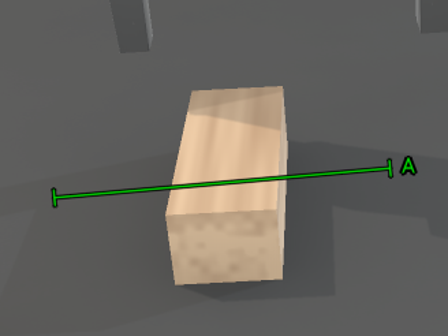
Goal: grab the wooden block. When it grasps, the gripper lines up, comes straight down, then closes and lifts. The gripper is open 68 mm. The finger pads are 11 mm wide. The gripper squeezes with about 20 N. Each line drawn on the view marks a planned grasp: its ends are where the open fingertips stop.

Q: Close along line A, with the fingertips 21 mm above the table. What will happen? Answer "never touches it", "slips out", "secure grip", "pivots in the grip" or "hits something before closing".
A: never touches it
